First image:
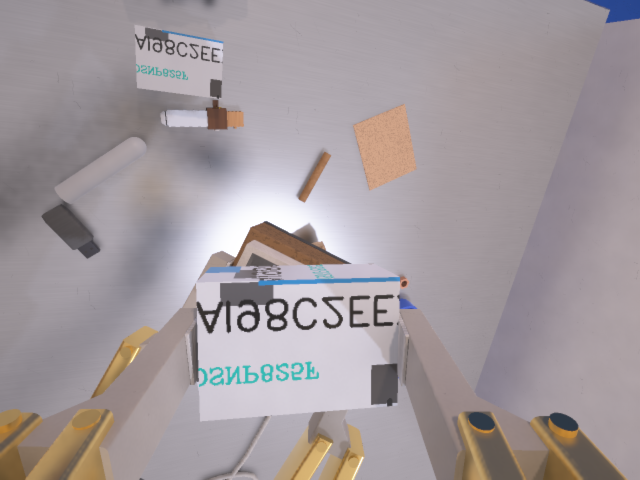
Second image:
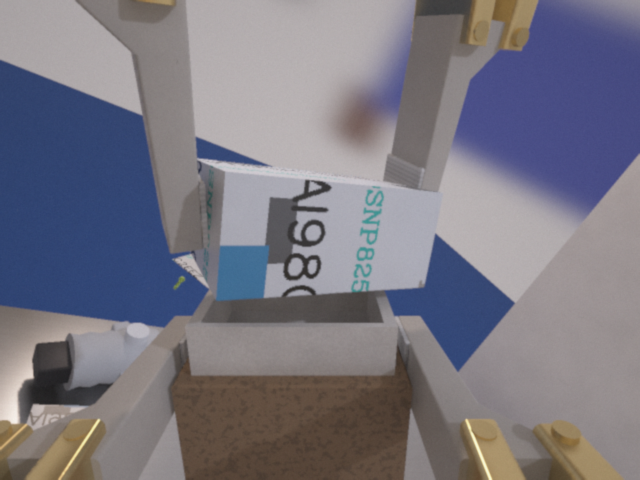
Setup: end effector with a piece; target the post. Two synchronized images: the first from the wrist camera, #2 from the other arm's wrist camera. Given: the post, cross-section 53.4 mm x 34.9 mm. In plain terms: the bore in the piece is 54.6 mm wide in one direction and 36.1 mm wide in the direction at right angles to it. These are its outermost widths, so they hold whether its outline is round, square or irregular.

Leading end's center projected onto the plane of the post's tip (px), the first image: (296, 312)
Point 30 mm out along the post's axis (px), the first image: (280, 346)
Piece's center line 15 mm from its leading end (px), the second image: (308, 218)
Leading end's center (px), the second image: (302, 268)
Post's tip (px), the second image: (295, 295)
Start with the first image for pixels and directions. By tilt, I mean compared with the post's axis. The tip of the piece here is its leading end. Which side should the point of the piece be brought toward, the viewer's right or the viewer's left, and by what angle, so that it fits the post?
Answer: The viewer's right, 8°
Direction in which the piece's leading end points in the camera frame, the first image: [-0.15, -0.08, 0.99]
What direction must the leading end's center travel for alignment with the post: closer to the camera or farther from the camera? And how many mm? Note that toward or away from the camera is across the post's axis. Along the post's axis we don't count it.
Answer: 2 mm farther
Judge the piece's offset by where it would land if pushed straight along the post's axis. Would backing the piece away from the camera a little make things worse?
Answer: No
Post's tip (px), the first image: (289, 315)
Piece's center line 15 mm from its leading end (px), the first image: (298, 333)
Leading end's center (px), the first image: (295, 319)
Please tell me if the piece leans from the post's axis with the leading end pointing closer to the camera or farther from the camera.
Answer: Farther
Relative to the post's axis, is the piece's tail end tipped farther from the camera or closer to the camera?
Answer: Closer
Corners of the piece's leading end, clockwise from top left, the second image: (188, 249), (350, 249), (423, 287), (215, 301)
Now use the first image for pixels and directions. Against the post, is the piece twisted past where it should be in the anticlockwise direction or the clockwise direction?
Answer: anticlockwise
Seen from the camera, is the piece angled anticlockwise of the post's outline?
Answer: Yes
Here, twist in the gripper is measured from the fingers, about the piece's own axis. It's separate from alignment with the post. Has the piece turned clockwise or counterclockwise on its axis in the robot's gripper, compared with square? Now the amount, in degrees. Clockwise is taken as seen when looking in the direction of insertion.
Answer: 0°
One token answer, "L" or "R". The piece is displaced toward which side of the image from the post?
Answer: R
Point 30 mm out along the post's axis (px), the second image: (293, 195)
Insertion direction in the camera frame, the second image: [0.00, 0.95, 0.31]
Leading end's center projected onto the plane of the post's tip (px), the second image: (302, 292)
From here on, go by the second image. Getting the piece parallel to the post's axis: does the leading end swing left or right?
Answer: Right
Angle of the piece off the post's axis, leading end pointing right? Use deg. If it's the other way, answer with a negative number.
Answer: -8
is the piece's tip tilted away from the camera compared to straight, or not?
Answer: no
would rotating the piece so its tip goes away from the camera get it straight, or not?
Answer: yes
